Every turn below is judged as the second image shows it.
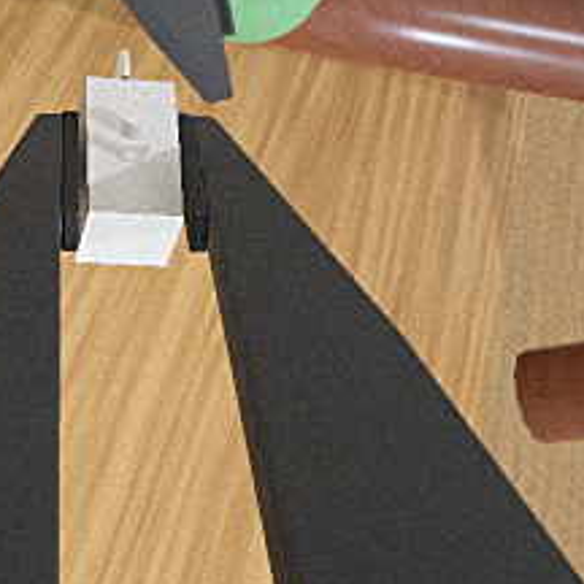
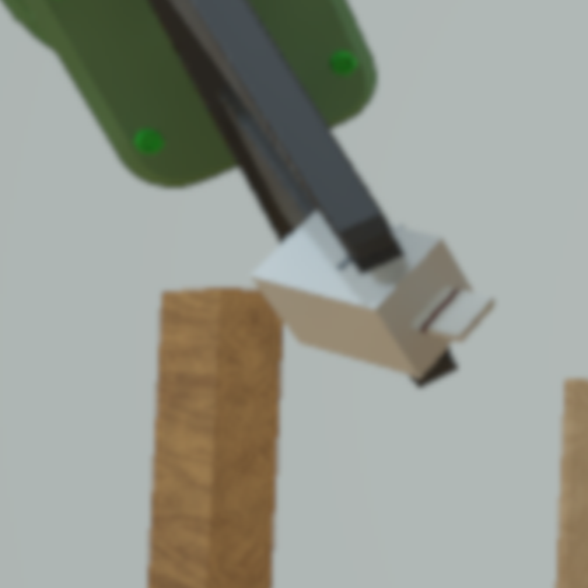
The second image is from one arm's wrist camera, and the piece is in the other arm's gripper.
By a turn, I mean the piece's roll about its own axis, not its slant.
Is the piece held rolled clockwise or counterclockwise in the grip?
Counterclockwise
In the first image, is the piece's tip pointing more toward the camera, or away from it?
Away
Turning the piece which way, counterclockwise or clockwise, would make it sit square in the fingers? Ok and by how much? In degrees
Clockwise, 6 degrees
